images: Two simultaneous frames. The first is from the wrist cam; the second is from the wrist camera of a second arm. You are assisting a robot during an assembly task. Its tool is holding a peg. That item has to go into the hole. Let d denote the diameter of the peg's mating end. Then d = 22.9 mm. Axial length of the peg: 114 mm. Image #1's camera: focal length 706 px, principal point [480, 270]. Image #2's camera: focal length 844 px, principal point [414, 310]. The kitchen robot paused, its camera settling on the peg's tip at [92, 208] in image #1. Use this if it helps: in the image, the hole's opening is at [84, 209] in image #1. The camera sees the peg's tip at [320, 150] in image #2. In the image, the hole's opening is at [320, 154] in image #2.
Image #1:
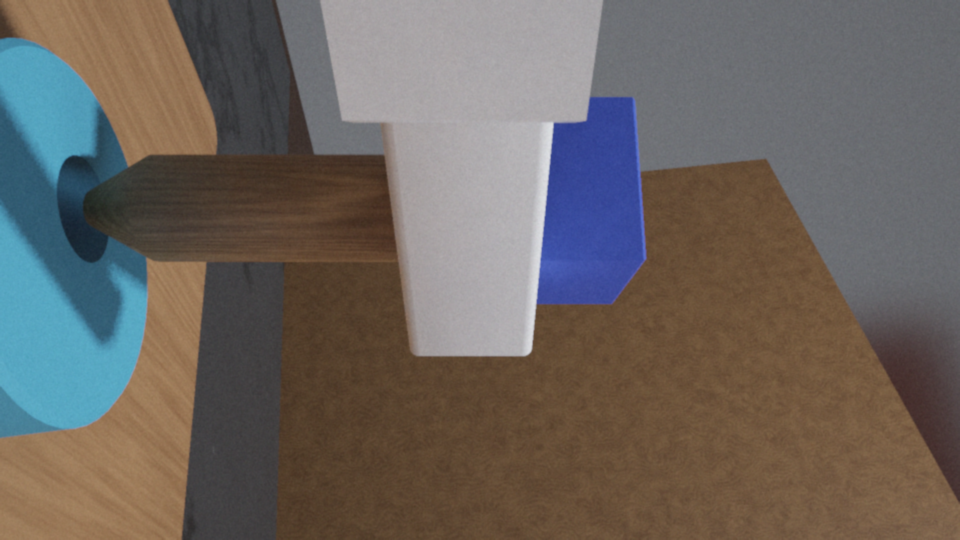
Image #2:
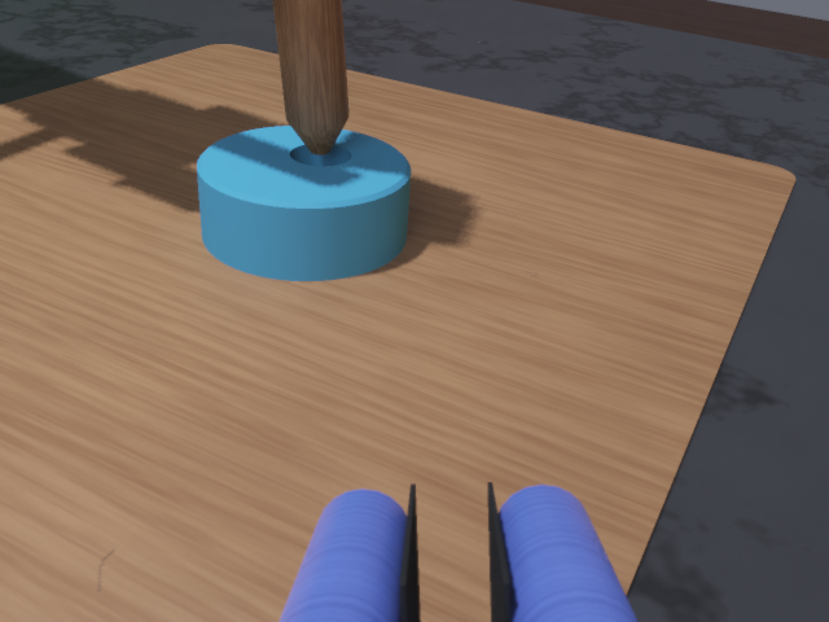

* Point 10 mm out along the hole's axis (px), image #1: [133, 204]
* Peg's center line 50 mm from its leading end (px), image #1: [326, 208]
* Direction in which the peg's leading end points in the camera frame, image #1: [-1.00, 0.00, 0.00]
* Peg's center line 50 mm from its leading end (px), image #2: [308, 16]
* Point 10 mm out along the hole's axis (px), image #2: [321, 128]
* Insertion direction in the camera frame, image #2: [-0.07, 0.85, 0.52]
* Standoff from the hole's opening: 1.7 mm
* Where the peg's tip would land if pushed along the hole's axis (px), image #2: [320, 154]
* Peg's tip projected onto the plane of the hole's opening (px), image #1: [84, 209]
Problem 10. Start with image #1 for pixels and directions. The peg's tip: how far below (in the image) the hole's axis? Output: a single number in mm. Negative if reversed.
0.0
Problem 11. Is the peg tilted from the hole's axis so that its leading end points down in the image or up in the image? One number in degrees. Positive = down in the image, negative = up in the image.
-6
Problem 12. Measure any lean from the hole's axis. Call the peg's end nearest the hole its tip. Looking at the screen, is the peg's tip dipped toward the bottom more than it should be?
No
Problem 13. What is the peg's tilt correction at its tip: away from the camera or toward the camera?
The tip needs 6° toward the camera.
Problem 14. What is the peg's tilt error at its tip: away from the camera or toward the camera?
The tip is off by 6° away from the camera.
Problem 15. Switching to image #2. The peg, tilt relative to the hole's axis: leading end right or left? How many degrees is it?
Right, 5°
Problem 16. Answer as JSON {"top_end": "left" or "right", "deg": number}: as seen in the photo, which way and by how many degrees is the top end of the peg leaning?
{"top_end": "left", "deg": 5}
